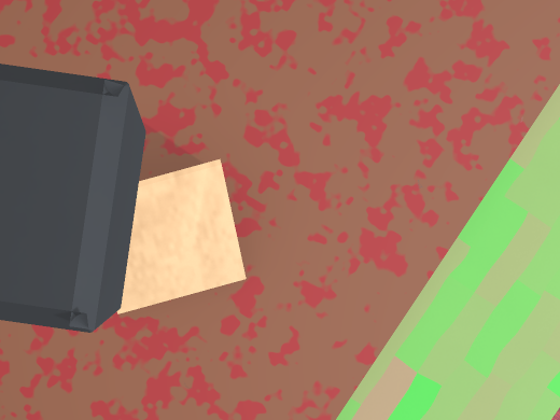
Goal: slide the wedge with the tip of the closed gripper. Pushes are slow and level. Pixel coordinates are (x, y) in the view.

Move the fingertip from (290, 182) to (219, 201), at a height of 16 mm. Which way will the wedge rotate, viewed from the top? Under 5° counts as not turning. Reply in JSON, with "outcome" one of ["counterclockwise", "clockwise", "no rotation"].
{"outcome": "no rotation"}
